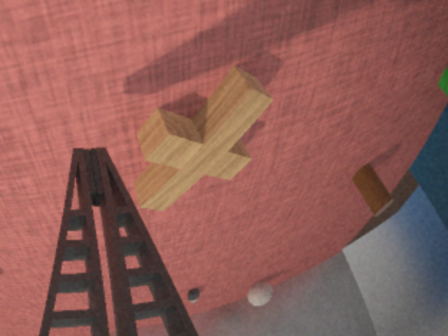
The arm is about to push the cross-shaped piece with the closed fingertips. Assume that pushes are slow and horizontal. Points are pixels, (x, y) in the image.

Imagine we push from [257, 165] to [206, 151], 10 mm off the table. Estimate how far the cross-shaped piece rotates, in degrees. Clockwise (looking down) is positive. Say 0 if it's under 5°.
0
